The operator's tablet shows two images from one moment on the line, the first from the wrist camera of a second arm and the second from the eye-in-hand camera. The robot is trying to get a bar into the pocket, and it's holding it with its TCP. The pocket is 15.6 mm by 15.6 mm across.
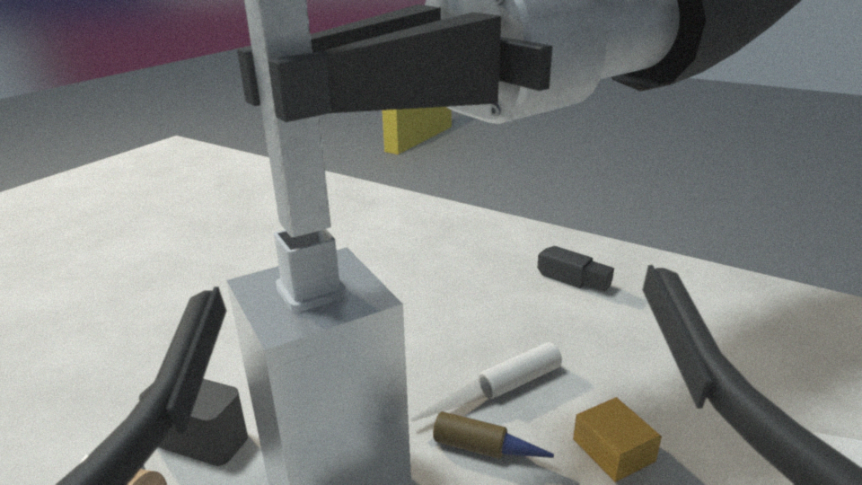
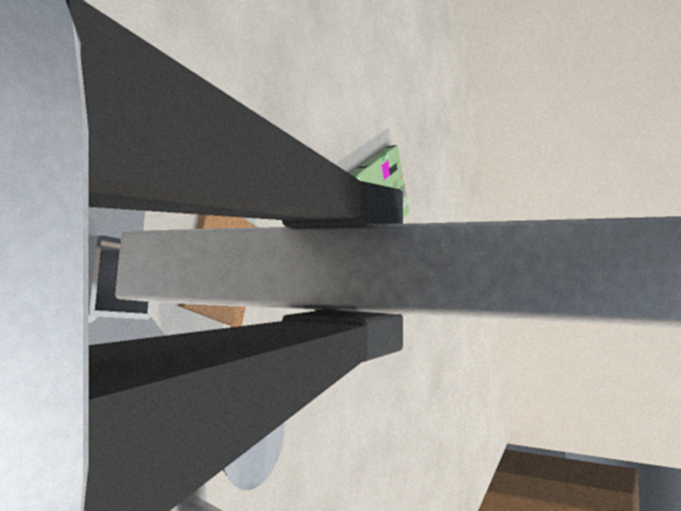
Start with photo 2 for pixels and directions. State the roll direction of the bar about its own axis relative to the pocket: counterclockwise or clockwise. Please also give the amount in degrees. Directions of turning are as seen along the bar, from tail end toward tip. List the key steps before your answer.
Across its tip, its midline runs from (141, 300) to (147, 235)
Matched to the pocket, that would run from (141, 300) to (147, 235)
So it's rolled about 0°
So: 0°
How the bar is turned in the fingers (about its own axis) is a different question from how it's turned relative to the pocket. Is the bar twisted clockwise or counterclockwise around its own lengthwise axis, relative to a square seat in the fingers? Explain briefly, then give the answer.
Across its tip, its midline runs from (141, 300) to (147, 235)
Square in the fingers, that would run from (144, 300) to (144, 234)
So it's rolled about 7° clockwise
So: Clockwise
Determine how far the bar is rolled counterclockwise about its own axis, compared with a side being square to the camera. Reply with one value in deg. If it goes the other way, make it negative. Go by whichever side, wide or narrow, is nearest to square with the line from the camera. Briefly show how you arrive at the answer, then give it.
Across its tip, its midline runs from (141, 300) to (147, 235)
Square to the camera, that would run from (143, 300) to (145, 234)
So it's rolled about 6° clockwise
So: -6
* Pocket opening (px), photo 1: (304, 236)
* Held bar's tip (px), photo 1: (305, 224)
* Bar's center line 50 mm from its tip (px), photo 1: (286, 84)
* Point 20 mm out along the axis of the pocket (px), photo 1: (297, 185)
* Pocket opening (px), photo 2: (125, 278)
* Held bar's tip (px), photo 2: (144, 267)
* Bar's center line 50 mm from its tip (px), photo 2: (334, 270)
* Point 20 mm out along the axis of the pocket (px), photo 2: (190, 280)
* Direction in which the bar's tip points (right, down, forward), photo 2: [-0.87, 0.00, 0.49]
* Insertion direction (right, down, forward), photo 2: [-0.87, 0.00, 0.50]
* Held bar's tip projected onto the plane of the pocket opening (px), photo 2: (126, 267)
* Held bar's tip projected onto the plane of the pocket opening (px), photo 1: (306, 238)
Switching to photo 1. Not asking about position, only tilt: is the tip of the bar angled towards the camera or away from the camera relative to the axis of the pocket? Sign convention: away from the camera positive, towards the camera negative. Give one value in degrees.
0
